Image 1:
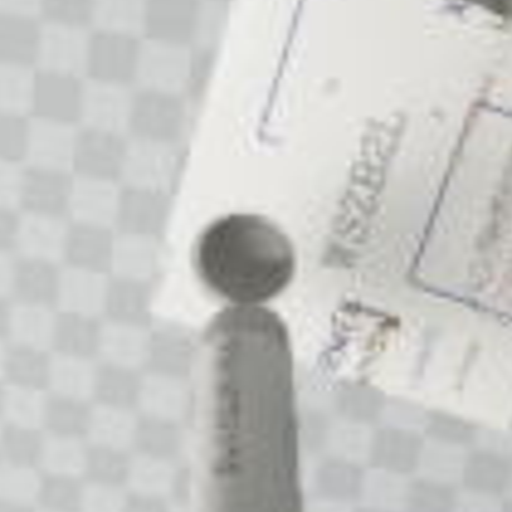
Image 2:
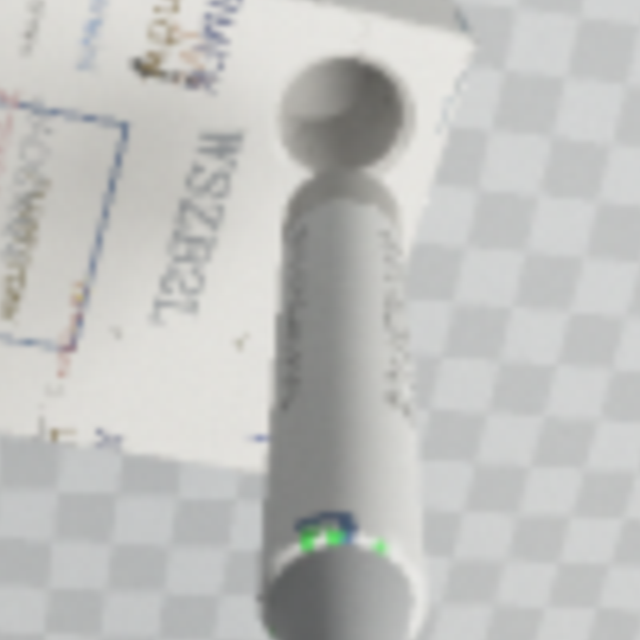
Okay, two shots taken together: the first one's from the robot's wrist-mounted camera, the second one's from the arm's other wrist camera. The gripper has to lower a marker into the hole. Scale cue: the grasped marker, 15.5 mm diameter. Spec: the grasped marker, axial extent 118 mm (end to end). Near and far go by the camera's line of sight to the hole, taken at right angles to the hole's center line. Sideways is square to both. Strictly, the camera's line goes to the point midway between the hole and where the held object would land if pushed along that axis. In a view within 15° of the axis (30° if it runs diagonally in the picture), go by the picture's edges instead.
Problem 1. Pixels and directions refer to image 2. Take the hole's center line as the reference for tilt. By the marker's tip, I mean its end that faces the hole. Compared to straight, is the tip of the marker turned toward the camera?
No
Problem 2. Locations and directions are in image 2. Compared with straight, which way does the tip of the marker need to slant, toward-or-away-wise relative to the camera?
Toward the camera
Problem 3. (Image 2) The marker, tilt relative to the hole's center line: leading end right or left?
Right
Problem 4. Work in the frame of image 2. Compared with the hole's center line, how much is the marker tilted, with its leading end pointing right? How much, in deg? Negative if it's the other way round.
9
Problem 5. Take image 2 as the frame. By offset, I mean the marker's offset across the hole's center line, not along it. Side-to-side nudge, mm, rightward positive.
5.3 mm
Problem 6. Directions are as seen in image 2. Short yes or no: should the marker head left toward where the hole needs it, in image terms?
No
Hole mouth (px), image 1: x=246, y=262
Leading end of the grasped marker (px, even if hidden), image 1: x=246, y=340
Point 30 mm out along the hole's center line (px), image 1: x=218, y=321
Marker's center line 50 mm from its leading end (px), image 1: x=246, y=489
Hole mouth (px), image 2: x=342, y=121
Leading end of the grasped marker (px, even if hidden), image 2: x=342, y=219
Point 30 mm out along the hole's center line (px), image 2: x=378, y=202
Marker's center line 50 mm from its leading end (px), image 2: x=342, y=412
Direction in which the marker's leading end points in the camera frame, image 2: [0.01, -0.53, 0.85]
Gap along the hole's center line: 35.8 mm
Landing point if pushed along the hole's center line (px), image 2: x=303, y=120
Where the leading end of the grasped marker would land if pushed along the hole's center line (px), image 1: x=275, y=267
